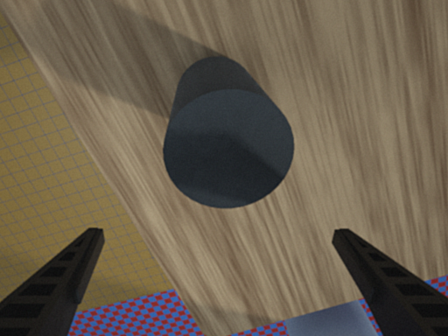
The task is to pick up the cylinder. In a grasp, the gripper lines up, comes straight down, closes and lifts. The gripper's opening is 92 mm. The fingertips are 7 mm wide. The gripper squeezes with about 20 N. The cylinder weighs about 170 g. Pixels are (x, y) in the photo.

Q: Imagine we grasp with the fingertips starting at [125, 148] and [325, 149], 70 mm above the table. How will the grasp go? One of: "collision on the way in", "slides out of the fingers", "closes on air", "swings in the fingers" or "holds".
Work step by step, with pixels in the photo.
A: Way in: clear.
The fingers overlap it by 18 mm from their tips.
Width at the pads: 50 mm
Once gripped, the pads press on it about 5° from head-on.
Weight: about 170 g
Center of mass: [220, 118], 6 mm horizontally from the middle of where it's gripped
The pads can hold that.
Answer: holds
